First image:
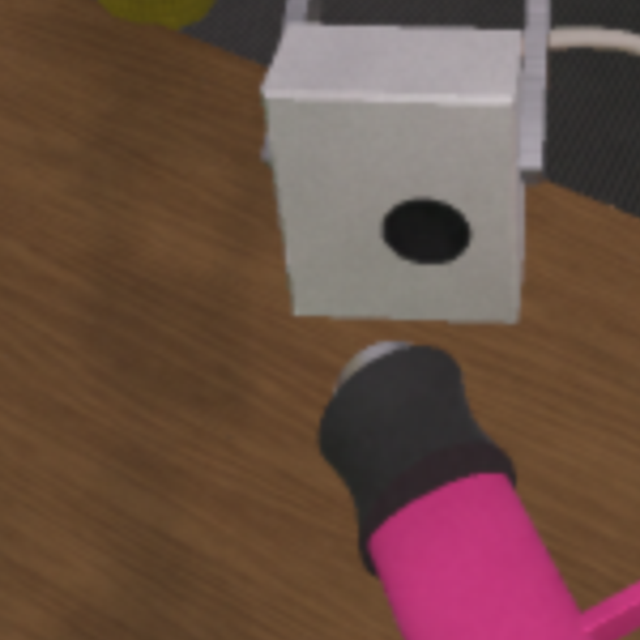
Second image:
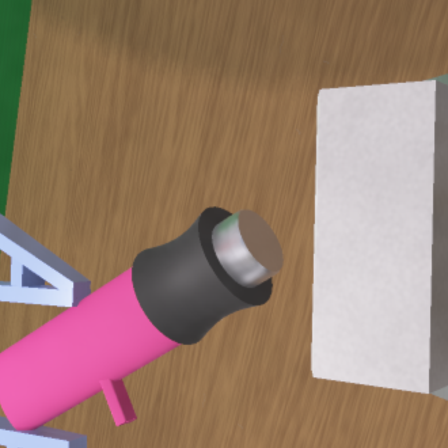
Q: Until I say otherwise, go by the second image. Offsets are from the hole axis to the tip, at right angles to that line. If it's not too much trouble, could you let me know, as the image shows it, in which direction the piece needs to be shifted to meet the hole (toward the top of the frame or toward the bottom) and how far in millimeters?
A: Toward the bottom of the frame, 2.5 mm
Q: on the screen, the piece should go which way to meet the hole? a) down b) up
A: a
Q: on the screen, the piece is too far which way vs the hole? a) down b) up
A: b
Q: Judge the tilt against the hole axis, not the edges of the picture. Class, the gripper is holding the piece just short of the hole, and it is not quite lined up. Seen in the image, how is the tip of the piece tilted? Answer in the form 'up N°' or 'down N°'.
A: up 30°
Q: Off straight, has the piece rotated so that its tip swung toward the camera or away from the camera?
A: Away from the camera
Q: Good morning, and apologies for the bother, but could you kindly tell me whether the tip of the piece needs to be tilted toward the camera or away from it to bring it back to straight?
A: Toward
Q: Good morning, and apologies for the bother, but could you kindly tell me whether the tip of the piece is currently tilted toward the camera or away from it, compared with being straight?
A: Away
